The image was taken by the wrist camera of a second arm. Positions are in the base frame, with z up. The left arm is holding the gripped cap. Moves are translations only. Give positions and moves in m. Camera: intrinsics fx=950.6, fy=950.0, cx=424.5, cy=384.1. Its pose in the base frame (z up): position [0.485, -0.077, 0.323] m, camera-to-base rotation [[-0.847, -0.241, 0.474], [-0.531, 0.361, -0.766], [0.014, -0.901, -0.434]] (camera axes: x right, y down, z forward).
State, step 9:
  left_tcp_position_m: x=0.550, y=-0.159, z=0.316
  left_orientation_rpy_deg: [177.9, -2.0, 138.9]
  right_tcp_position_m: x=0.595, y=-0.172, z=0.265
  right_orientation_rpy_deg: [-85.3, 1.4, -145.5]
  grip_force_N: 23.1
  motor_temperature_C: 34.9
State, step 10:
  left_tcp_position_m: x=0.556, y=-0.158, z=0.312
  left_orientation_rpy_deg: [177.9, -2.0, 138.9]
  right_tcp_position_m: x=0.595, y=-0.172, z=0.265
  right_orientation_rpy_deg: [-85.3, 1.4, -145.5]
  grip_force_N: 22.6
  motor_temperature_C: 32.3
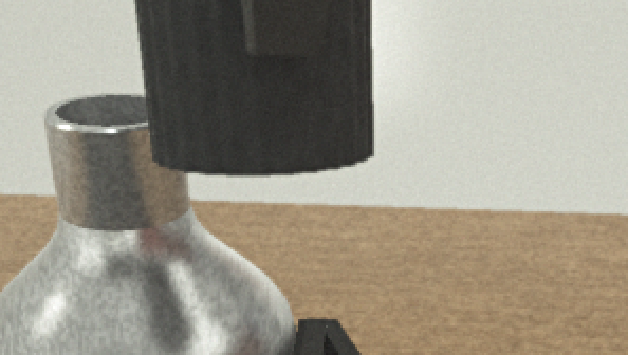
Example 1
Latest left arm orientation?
[177.9, -2.0, 138.9]

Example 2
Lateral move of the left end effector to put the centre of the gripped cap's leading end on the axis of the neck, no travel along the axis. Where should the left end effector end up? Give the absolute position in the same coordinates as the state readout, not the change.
x=0.588, y=-0.165, z=0.315

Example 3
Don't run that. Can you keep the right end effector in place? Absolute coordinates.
x=0.595, y=-0.172, z=0.265

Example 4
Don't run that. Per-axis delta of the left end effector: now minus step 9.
x=0.006, y=0.001, z=-0.004
